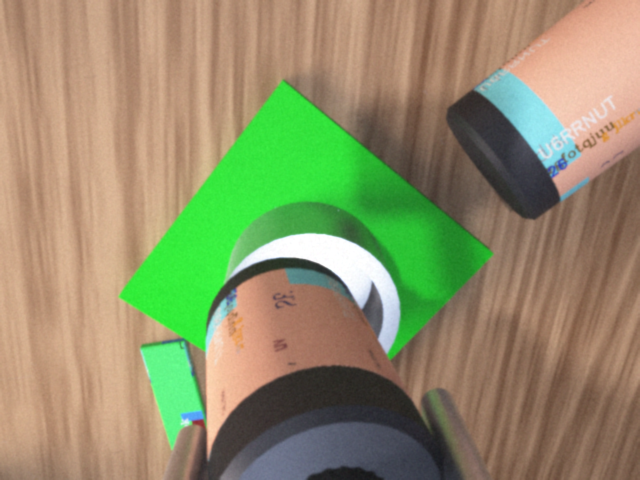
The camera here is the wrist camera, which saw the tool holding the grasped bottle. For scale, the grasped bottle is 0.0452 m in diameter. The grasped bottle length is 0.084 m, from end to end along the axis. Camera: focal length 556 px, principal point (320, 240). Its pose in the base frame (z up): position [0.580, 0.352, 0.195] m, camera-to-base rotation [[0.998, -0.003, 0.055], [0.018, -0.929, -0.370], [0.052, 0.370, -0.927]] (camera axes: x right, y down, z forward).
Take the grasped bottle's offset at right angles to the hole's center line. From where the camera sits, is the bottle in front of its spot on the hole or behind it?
in front
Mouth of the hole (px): (309, 319)
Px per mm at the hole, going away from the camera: 2.7
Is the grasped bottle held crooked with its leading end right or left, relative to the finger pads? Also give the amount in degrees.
8 degrees left
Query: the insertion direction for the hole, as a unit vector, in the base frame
[0.00, 0.00, -1.00]
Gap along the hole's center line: 9.1 mm
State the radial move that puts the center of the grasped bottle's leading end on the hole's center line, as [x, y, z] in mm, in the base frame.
[8.6, -3.9, 0.0]
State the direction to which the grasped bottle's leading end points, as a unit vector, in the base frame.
[-0.14, -0.02, -0.99]
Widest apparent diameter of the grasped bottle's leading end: 138 px
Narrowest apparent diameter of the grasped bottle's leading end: 119 px
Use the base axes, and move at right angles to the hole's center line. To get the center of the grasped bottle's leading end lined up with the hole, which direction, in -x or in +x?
+x
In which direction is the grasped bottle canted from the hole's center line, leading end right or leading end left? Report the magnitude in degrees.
8 degrees left
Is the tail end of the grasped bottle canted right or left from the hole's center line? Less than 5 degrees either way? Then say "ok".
Right
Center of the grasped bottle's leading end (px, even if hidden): (282, 323)
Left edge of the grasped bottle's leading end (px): (213, 330)
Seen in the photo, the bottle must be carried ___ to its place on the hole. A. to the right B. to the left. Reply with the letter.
A
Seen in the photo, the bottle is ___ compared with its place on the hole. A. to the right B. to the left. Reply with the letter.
B
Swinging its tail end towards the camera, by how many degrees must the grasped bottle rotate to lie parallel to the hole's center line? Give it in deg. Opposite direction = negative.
-1
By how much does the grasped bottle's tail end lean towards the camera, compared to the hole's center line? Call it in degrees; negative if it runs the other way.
1
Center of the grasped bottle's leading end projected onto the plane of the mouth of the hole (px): (282, 308)
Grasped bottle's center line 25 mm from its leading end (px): (295, 370)
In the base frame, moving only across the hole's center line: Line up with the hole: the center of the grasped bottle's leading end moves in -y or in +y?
-y
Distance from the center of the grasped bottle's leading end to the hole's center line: 9.4 mm
